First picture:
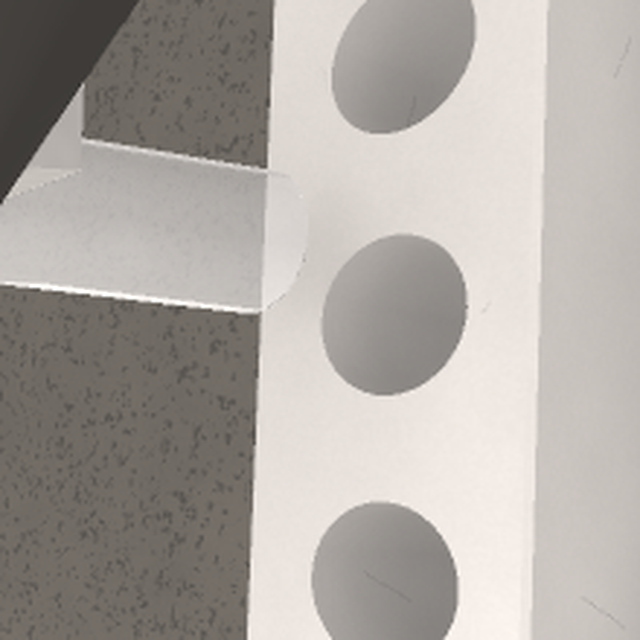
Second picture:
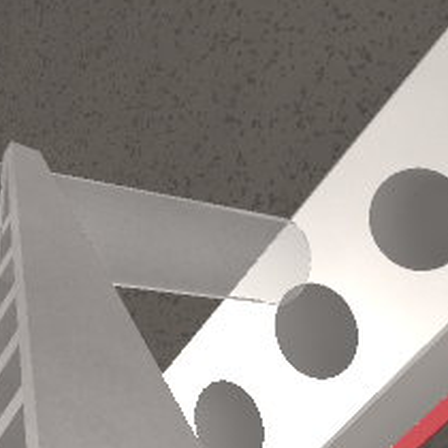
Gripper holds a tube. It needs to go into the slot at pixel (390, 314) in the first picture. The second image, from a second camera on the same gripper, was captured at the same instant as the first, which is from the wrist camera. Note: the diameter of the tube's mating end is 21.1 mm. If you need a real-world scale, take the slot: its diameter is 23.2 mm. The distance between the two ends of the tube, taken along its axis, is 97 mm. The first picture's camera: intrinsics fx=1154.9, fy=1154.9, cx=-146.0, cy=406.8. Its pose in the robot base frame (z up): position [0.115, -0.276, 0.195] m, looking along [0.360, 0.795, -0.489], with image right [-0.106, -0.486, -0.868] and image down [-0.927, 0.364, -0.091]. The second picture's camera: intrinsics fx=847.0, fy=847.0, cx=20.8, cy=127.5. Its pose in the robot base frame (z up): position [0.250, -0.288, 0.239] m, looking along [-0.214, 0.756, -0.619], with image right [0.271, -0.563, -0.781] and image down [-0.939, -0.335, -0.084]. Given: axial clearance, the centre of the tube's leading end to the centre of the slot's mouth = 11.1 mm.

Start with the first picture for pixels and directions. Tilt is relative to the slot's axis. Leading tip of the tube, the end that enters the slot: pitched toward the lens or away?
Toward the lens

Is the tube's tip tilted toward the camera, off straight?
Yes.

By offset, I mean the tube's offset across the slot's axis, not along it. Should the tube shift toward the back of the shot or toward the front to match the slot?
Toward the front

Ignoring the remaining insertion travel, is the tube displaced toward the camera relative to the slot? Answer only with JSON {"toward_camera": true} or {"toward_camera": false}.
{"toward_camera": false}

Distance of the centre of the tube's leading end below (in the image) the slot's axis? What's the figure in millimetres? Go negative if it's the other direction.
-6

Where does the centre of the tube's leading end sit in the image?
(264, 243)

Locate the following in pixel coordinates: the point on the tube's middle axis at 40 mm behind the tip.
(23, 208)

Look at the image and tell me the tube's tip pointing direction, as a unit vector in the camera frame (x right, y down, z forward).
[0.94, 0.07, 0.32]

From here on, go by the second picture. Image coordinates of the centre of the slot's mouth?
(314, 330)

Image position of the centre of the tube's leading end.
(278, 261)

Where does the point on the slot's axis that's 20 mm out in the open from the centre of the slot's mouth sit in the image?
(265, 336)

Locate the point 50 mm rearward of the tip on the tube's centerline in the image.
(113, 234)

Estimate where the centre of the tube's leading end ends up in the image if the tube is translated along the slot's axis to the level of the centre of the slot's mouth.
(305, 260)

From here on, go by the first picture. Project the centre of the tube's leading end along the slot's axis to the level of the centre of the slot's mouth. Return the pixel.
(314, 254)
